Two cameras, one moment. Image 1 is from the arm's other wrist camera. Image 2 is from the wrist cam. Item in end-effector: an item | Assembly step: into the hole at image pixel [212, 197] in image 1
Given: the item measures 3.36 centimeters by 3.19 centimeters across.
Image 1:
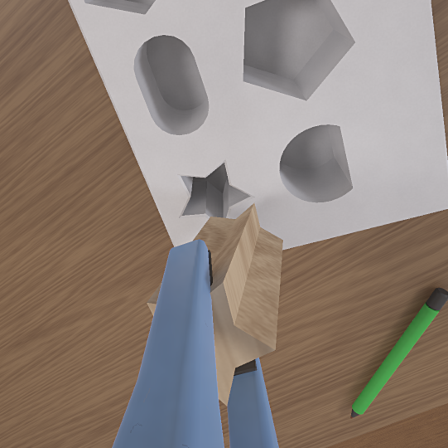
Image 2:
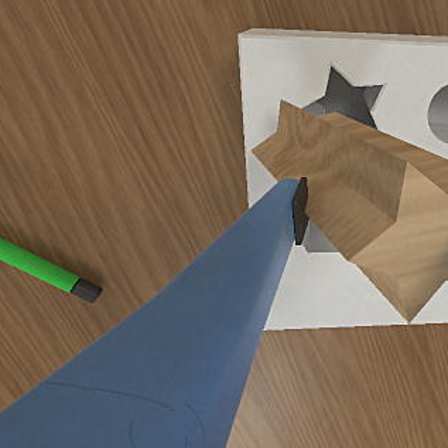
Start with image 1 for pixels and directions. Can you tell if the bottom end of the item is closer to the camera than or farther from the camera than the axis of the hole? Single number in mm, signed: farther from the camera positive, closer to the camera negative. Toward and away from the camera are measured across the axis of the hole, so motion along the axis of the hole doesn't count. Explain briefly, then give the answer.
Image 1: leading end at [242, 239], hole at [212, 197]
Image 2: leading end at [300, 144], hole at [345, 111]
Let g be the gap along the axis, d the offset away from image 1's camera, and s the offset to the right in image 1
s ≈ 13.3 mm
In image 1 it looks 18.6 mm out along the axis: 0.45 g + 0.89 d - 0.06 s = 18.6
In image 2 it looks 8.0 mm out along the axis: 0.21 g - 0.47 d + 0.86 s = 8.0
Solving: g = 15.2 mm, d = 14.1 mm
Answer: 14.1
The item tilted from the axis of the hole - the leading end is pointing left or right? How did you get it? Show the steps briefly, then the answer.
Leading end at [242, 239]
50 mm back along its center line: [227, 279]
If it were straight, that would be at [249, 314]
The difference has a component of 20.8 px left
At about 2.89 px/mm, that's 20.8 / 2.89 = 7.2 mm
Its rear end leans asin(7.2 / 50) = 8° that way, so its leading end points right
Answer: right
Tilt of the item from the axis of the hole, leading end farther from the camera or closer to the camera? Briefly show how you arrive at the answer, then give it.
Leading end at [242, 239]
50 mm back along its center line: [227, 279]
If it were straight, that would be at [249, 314]
The difference has a component of 31.2 px closer to the camera
At about 2.26 px/mm, that's 31.2 / 2.26 = 13.8 mm
Its rear end leans asin(13.8 / 50) = 16° that way, so its leading end points farther from the camera
Answer: farther
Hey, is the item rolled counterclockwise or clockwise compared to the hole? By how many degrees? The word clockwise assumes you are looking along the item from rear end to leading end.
counterclockwise, 3°
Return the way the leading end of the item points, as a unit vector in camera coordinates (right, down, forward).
[0.25, -0.21, 0.94]
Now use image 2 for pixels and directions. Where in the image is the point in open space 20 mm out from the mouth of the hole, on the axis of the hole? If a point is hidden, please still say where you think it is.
[348, 123]
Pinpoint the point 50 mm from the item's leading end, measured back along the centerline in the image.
[349, 180]
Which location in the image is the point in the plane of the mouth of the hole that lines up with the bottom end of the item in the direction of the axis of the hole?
[301, 133]
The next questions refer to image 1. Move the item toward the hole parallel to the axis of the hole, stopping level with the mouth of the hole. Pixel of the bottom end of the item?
[241, 222]
